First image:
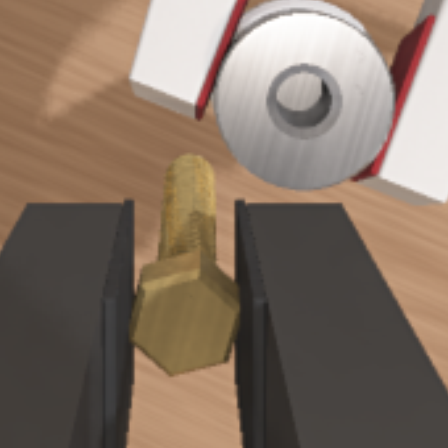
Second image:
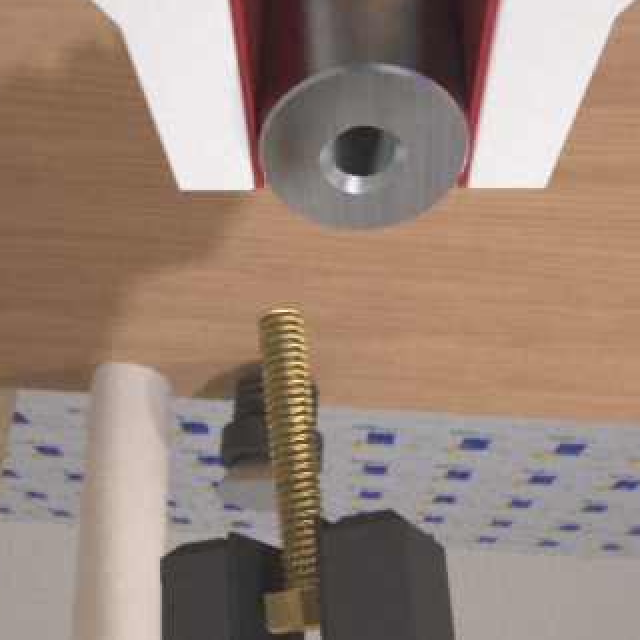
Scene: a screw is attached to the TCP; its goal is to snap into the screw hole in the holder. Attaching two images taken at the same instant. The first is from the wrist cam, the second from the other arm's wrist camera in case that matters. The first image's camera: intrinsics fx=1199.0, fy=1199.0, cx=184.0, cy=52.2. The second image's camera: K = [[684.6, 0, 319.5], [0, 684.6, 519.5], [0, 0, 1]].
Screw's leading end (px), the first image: (189, 176)
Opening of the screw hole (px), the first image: (304, 101)
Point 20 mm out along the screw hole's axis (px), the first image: (311, 118)
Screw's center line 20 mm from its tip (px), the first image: (187, 243)
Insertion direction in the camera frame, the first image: [0.06, -0.05, 1.00]
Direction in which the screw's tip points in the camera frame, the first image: [0.02, -0.24, 0.97]
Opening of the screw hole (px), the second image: (363, 161)
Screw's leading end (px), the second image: (280, 316)
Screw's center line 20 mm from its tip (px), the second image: (296, 475)
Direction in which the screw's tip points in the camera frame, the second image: [-0.10, -0.99, 0.12]
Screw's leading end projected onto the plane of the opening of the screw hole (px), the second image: (282, 239)
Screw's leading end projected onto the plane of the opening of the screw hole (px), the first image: (194, 163)
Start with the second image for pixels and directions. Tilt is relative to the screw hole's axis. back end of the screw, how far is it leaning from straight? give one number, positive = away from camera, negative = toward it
+9°
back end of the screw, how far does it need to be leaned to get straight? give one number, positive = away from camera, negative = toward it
-9°
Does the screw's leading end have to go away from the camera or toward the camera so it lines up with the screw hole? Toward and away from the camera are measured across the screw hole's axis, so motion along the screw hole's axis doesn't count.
Toward
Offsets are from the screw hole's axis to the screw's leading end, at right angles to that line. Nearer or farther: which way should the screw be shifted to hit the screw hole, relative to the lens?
Nearer
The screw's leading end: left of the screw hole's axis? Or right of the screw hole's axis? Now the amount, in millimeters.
9.4 mm left
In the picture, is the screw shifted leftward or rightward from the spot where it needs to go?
It's shifted leftward.
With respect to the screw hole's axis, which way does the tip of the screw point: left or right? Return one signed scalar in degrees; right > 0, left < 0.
-7
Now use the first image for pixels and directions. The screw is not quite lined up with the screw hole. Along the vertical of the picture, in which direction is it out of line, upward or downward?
Downward
